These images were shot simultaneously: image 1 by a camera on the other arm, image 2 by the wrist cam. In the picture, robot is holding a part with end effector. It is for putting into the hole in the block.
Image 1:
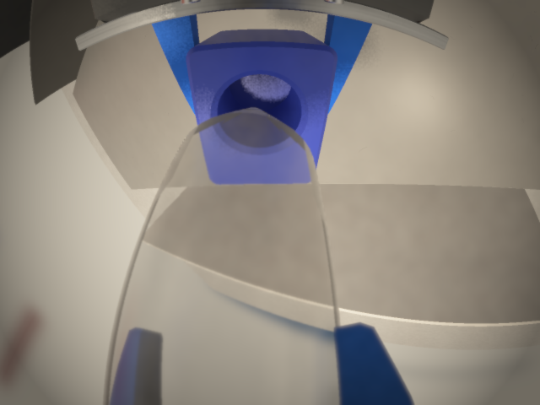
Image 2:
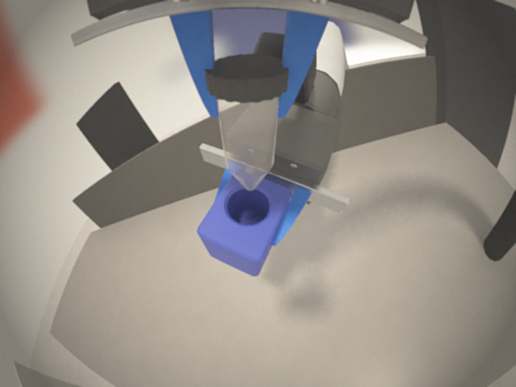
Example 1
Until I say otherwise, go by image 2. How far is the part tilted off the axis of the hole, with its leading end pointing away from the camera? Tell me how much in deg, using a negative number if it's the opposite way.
-2
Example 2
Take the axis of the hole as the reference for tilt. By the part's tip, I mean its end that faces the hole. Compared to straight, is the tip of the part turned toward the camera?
Yes
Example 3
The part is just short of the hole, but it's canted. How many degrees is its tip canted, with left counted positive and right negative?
-2°
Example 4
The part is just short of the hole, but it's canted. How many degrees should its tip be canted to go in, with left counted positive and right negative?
+2°
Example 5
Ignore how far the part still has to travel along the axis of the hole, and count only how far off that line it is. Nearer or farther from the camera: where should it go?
nearer
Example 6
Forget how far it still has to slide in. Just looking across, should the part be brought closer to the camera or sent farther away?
closer
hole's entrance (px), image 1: (259, 116)
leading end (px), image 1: (253, 118)
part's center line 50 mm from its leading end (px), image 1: (228, 322)
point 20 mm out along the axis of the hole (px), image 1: (258, 152)
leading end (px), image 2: (250, 186)
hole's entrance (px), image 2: (248, 204)
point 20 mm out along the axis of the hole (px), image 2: (248, 186)
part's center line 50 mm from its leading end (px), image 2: (248, 120)
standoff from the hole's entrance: 12.0 mm
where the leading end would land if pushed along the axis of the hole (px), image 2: (250, 196)
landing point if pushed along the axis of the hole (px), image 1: (254, 101)
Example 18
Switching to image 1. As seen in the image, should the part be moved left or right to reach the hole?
Right
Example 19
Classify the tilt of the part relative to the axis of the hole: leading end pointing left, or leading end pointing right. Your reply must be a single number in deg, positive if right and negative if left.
+3
